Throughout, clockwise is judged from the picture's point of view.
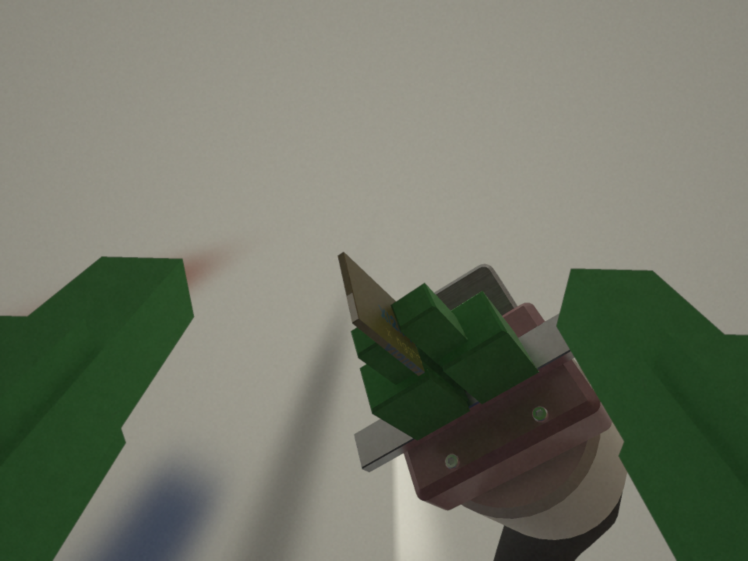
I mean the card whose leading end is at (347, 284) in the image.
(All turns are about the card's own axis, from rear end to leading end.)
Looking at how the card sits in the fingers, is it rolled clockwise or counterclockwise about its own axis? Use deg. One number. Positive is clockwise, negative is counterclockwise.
3
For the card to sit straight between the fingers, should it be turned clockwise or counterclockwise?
Counterclockwise
